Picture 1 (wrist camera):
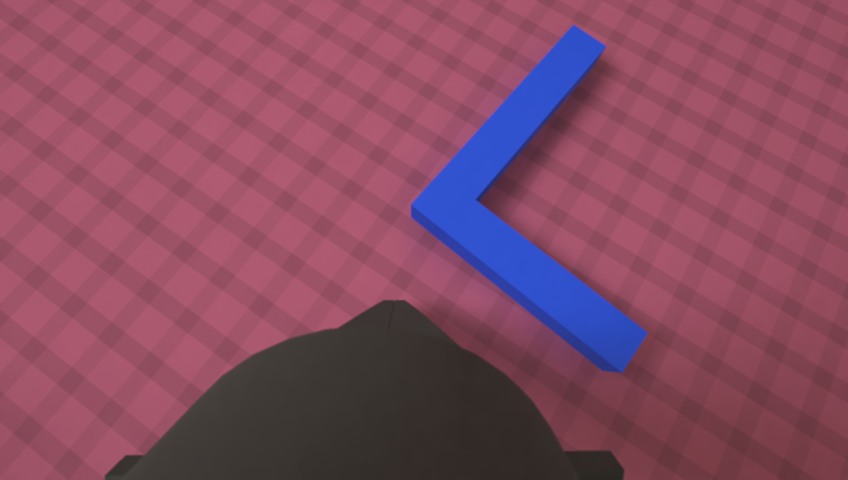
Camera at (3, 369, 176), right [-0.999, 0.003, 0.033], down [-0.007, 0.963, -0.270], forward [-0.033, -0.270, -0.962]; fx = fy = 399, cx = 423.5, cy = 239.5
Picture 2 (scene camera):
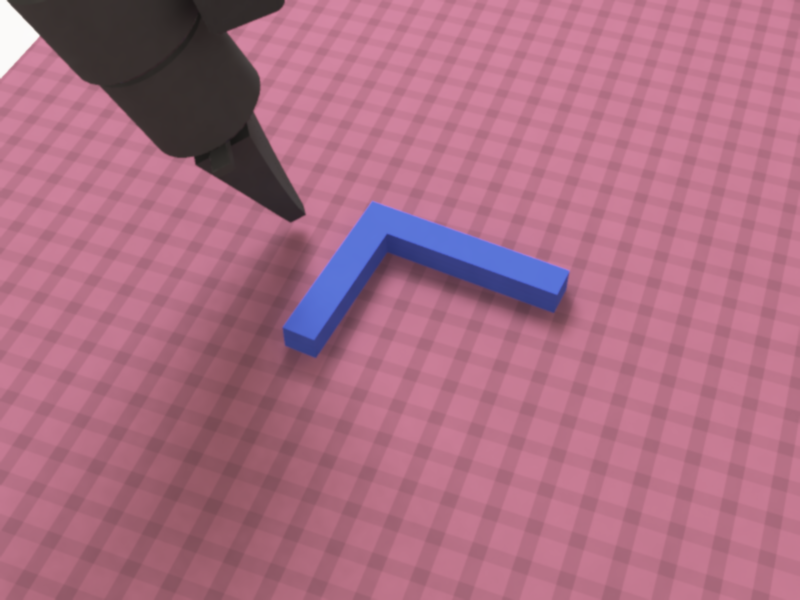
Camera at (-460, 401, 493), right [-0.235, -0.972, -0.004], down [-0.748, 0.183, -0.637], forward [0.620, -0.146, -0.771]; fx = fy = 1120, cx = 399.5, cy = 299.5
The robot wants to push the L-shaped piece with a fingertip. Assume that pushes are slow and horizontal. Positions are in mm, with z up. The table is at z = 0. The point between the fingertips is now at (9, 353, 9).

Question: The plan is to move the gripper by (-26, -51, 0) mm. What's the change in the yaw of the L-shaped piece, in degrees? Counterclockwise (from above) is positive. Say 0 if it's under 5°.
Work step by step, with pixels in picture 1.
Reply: The push goes from (394, 311) to (455, 196).
In picture 1, it goes mostly up.
The center of mass is at (521, 189).
The push's line passes left of the center of mass.
Pushing up, left of the center of mass, turns it clockwise.
Answer: -12
